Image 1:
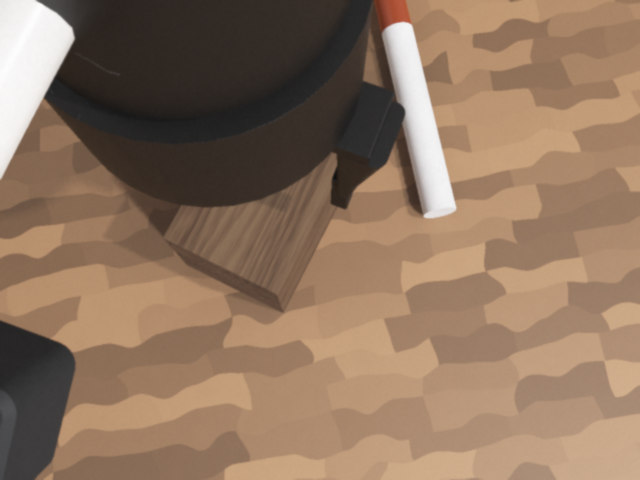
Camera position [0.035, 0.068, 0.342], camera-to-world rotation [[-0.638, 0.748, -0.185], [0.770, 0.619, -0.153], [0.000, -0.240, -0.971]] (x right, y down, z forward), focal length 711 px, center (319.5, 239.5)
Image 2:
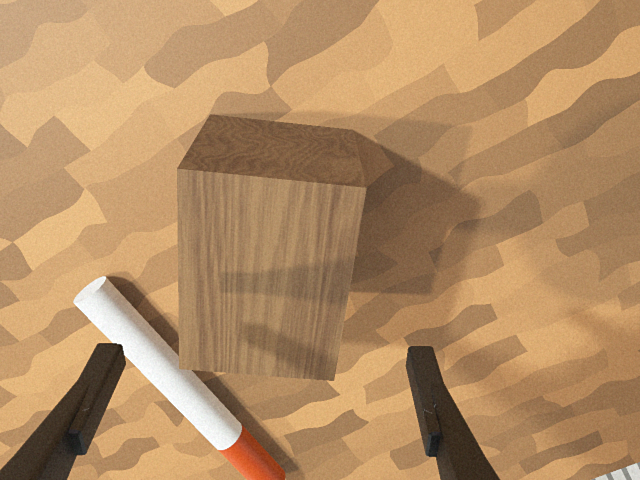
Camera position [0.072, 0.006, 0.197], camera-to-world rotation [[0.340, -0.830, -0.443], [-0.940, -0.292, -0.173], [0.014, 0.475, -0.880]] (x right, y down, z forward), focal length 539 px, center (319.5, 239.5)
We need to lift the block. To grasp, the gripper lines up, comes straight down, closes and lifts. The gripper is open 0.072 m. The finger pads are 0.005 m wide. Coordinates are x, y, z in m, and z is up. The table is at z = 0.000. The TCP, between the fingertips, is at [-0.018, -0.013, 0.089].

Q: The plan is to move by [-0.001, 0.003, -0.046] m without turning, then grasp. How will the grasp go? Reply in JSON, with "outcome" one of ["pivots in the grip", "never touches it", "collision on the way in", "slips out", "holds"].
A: {"outcome": "holds"}
